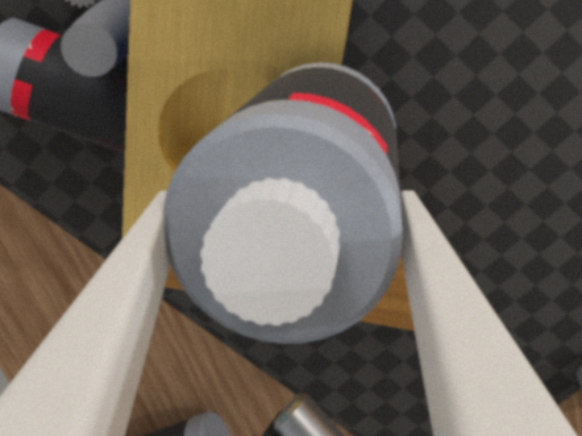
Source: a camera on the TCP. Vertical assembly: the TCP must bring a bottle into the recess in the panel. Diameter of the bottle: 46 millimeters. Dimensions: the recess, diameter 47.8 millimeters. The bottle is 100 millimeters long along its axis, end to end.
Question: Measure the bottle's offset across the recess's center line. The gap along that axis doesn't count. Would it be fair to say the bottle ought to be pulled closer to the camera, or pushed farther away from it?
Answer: pushed
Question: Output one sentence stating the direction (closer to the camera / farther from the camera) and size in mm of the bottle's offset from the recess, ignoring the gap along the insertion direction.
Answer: The bottle is 10.2 mm closer to the camera.
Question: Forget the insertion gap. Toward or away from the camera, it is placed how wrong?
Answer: Too much toward the camera
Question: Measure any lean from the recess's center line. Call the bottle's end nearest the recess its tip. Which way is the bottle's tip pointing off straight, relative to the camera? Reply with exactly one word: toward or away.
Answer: away
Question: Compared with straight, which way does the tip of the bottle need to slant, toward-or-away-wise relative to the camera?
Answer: Toward the camera
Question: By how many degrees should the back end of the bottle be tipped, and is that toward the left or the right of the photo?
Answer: 8°, toward the right.
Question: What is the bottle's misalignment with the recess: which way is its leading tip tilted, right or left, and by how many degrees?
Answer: Right, 8 degrees
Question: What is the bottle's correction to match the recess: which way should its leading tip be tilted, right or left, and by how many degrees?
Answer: Left, 8 degrees
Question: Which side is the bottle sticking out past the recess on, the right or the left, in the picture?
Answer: right
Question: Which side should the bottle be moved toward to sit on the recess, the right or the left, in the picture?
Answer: left
